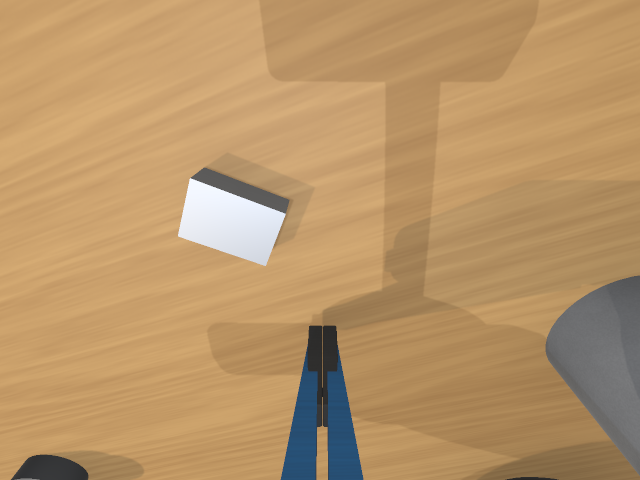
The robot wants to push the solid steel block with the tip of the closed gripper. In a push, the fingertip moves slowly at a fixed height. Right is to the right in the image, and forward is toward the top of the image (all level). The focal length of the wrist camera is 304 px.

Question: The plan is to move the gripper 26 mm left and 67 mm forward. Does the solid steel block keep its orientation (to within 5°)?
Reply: No.

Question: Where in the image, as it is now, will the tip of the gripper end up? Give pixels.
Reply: (257, 210)

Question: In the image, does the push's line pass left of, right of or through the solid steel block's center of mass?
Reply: Right of it
